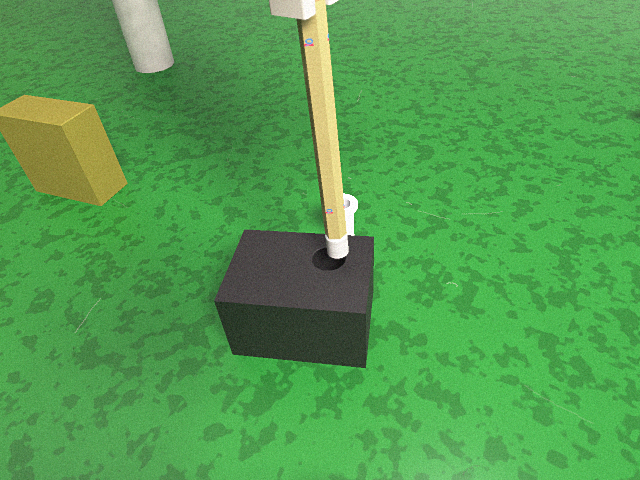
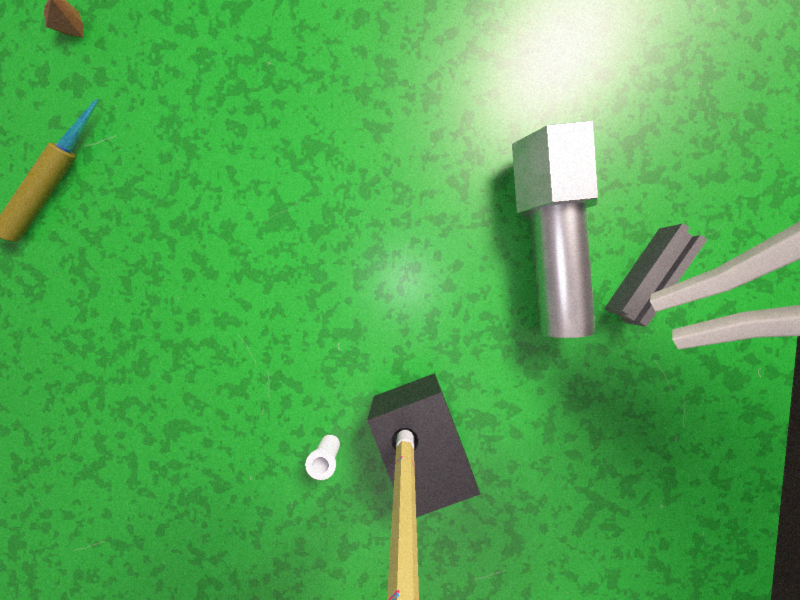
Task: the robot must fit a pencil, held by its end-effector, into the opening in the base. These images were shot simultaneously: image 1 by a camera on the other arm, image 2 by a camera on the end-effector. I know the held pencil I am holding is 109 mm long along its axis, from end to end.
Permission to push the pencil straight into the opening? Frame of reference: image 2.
Not yet. Tilt the pencil's tail end 3° closer to the camera, pivoting on its leading end. Move the pencil 5.0 mm farther from the camera. Then slide it straight in.
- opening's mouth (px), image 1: (328, 258)
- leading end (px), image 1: (338, 252)
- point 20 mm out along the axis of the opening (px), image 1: (325, 222)
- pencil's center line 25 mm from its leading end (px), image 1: (332, 205)
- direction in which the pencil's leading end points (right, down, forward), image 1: [0.11, 0.76, 0.65]
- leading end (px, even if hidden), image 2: (405, 437)
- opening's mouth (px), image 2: (405, 441)
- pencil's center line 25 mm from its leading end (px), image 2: (404, 465)
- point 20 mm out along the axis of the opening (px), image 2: (405, 461)
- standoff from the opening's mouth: 5.3 mm
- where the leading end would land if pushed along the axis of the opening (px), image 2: (405, 432)
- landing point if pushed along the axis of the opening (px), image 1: (338, 261)
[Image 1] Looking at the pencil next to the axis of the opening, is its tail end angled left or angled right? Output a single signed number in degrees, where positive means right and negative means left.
-2
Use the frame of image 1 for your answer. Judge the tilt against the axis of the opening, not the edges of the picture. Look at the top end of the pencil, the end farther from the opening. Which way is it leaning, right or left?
Left
